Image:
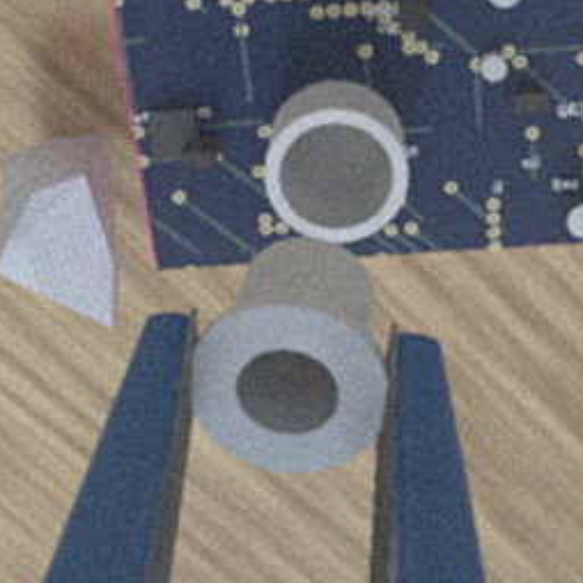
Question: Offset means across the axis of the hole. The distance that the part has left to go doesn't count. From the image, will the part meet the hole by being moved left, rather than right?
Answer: No

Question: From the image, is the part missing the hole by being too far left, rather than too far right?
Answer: Yes

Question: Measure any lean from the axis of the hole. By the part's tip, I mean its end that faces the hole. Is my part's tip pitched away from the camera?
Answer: No.

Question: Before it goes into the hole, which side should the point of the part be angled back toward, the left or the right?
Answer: It should be angled back toward the left.

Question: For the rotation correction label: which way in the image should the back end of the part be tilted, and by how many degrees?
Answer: Right, 4.3°

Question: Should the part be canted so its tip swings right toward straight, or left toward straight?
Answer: Left

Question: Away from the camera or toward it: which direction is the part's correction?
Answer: Toward the camera.

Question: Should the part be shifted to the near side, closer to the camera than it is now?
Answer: Yes

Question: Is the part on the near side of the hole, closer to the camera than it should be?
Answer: No
